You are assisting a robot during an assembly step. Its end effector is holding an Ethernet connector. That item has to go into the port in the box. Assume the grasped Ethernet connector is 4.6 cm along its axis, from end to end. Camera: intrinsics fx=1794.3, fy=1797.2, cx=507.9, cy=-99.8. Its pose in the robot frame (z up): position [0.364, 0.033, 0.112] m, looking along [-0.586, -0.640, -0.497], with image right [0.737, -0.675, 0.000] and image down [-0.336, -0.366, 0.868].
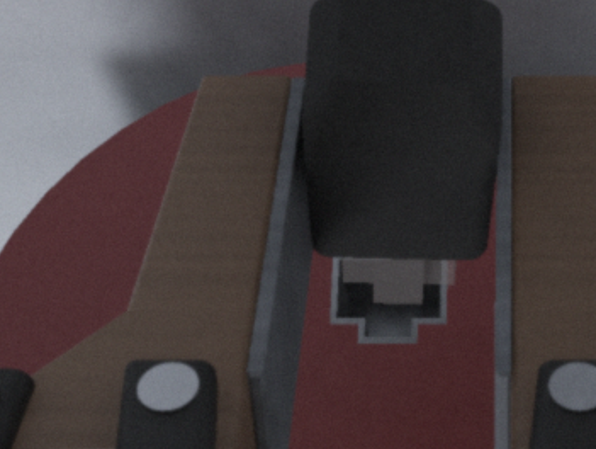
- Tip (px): [399, 254]
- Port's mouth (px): [389, 288]
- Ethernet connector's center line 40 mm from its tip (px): [404, 69]
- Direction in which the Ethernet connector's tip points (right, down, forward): [-0.06, 0.57, 0.82]
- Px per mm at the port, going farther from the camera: 8.4
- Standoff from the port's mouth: 19.8 mm
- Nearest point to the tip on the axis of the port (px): [378, 231]
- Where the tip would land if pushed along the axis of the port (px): [408, 310]
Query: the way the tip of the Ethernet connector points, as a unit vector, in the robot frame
[-0.72, -0.69, 0.08]
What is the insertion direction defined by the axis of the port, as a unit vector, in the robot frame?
[-0.68, -0.74, 0.00]
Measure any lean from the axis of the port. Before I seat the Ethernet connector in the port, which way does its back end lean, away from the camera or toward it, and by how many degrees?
Away from the camera, by 4 degrees.
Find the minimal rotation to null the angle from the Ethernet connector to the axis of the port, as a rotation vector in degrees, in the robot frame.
[3, -3, 3]
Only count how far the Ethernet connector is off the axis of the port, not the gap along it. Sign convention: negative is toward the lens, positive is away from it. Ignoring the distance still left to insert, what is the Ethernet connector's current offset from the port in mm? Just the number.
-3.0
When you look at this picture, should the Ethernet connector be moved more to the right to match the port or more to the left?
left
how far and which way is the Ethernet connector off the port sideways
1.8 mm right
